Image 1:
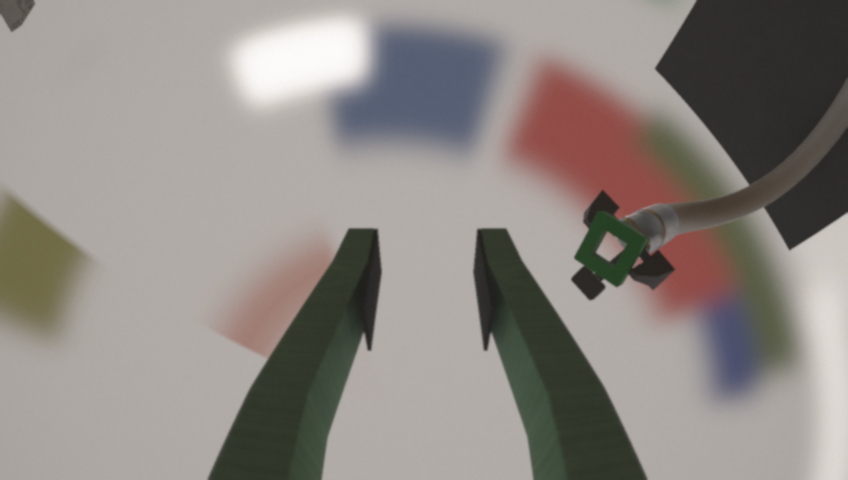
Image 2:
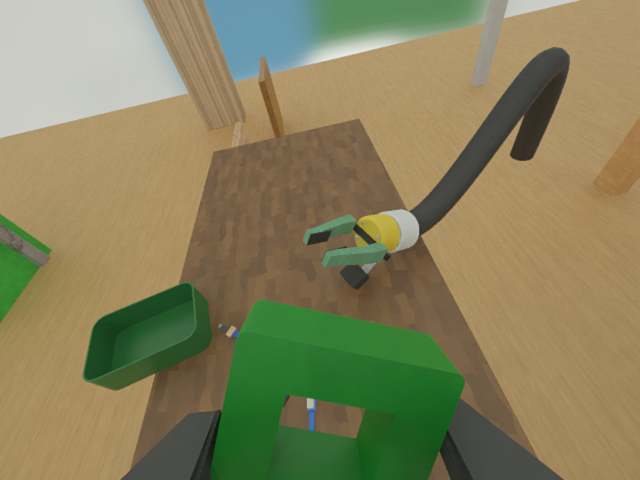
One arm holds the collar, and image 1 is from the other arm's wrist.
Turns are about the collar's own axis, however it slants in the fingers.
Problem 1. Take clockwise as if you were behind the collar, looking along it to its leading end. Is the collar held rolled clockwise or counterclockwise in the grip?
Clockwise
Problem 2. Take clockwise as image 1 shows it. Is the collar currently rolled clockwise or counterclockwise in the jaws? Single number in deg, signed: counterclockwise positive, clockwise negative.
16
